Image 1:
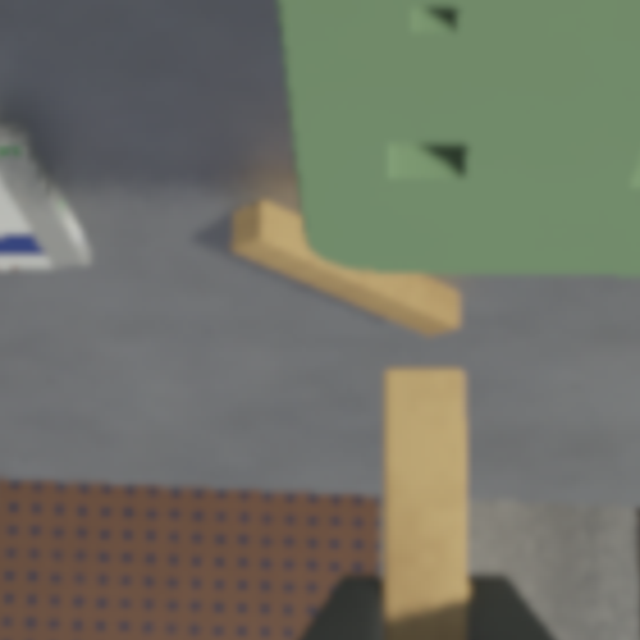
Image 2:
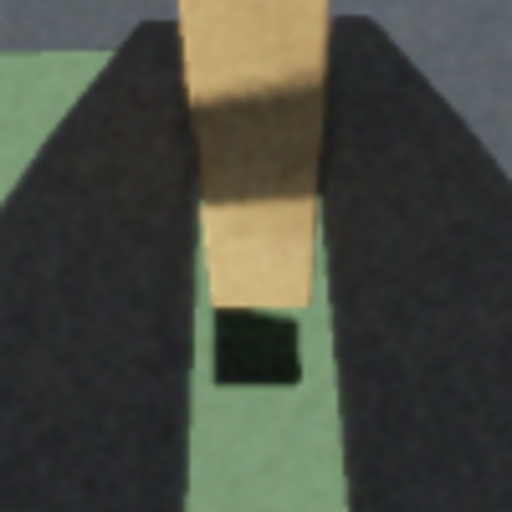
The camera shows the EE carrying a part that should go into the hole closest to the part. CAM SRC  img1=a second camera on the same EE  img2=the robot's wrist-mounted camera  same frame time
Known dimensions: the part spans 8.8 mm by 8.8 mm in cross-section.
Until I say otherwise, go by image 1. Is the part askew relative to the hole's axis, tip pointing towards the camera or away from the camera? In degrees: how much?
0°
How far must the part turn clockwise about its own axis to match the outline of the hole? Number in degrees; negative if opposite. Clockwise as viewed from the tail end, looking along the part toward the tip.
0
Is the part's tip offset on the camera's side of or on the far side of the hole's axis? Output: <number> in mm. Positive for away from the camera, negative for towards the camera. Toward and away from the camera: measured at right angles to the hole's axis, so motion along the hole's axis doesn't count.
-0.3
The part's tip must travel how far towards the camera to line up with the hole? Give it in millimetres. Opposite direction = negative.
-0.3
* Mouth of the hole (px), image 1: [427, 161]
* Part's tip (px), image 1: [423, 380]
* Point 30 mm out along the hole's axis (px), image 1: [429, 403]
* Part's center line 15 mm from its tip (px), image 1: [424, 510]
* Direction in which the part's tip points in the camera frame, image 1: [0.00, -0.96, 0.27]
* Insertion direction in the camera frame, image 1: [0.00, -0.96, 0.27]
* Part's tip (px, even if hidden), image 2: [261, 260]
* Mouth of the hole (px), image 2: [256, 342]
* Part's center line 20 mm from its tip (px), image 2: [259, 180]
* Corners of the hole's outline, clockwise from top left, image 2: [211, 299], [298, 298], [301, 385], [212, 386]
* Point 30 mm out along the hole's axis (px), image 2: [252, 247]
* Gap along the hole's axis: 27.4 mm
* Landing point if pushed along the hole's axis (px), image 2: [263, 345]
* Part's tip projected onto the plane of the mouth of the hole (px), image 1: [421, 160]
